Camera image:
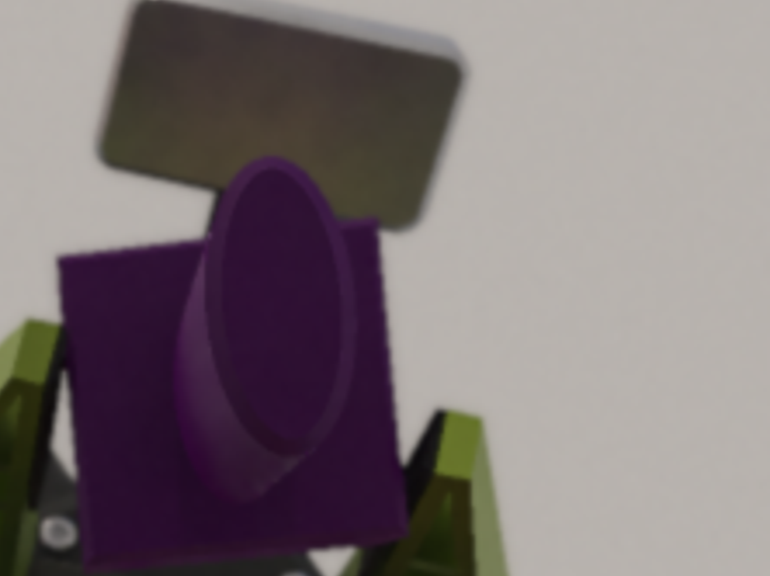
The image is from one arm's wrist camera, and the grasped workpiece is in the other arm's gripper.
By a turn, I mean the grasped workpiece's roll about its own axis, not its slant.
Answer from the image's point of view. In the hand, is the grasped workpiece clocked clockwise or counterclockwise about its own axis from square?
Counterclockwise
